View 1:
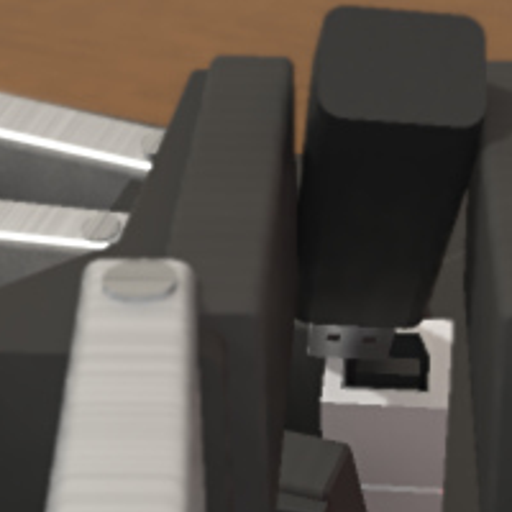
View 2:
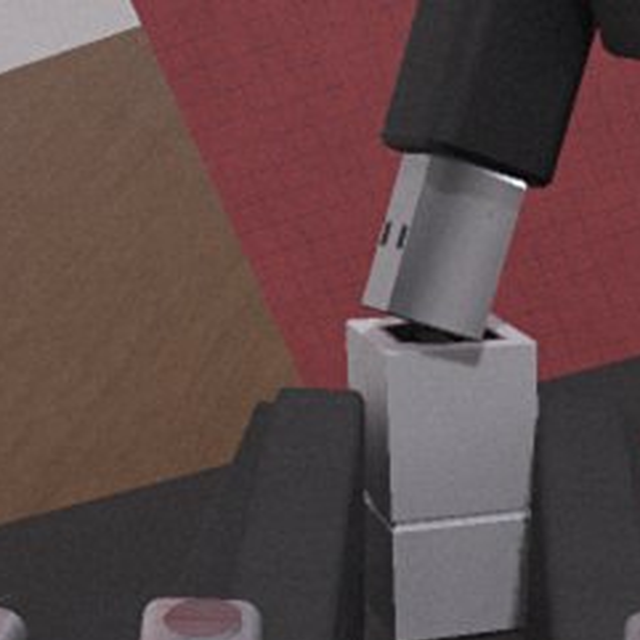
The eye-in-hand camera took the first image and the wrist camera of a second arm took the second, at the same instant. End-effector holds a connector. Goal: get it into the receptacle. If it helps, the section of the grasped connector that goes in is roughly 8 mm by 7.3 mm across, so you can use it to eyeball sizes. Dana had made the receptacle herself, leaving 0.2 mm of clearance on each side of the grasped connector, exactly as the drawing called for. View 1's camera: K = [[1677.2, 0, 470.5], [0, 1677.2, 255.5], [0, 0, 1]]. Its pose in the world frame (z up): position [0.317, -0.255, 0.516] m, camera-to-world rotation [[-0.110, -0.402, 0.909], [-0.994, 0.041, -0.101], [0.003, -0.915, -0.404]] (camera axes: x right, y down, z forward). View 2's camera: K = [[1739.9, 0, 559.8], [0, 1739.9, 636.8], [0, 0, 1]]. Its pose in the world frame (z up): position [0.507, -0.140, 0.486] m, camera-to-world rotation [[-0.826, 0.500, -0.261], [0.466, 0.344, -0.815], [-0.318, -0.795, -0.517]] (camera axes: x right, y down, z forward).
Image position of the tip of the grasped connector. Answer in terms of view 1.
(348, 325)

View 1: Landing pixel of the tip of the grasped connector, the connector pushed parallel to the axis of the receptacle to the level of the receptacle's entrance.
(348, 336)

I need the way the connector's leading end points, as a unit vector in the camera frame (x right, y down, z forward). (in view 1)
[-0.14, 0.41, 0.90]

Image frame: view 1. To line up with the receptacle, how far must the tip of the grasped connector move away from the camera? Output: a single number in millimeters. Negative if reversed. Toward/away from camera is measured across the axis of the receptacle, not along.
-3.2

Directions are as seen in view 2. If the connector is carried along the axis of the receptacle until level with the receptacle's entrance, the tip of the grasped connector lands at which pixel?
(417, 346)

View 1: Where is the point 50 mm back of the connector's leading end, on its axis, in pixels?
(400, 80)

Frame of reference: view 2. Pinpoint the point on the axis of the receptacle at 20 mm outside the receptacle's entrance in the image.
(432, 62)

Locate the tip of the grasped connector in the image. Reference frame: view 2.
(417, 324)

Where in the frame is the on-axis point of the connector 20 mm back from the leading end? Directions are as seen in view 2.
(493, 59)

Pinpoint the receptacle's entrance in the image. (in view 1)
(388, 360)

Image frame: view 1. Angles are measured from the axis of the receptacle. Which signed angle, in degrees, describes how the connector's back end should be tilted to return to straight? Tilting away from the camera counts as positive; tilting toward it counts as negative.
+21°

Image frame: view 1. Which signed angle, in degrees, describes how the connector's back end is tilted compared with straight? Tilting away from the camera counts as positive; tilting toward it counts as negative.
-21°

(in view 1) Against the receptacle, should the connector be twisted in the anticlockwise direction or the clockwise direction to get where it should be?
clockwise

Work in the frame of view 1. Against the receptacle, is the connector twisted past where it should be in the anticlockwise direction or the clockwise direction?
anticlockwise

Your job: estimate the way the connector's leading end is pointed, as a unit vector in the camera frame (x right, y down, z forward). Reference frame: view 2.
[-0.29, 0.95, 0.15]

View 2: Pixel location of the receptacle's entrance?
(438, 331)

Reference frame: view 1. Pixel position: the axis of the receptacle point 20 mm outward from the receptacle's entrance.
(391, 218)

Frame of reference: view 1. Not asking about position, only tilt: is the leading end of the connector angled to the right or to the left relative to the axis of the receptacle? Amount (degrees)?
left, 5 degrees

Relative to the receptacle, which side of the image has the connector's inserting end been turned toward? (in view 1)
Left
